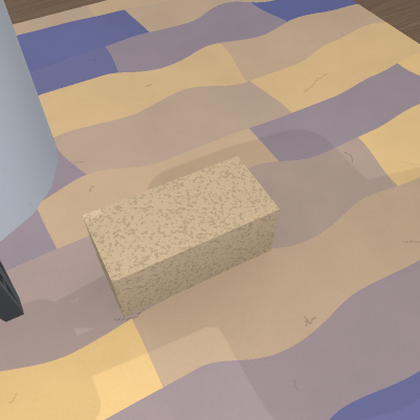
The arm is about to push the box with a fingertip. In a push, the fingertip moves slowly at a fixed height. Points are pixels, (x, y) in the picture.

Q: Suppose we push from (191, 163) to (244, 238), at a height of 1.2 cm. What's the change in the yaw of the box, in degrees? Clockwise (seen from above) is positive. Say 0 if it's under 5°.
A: 45
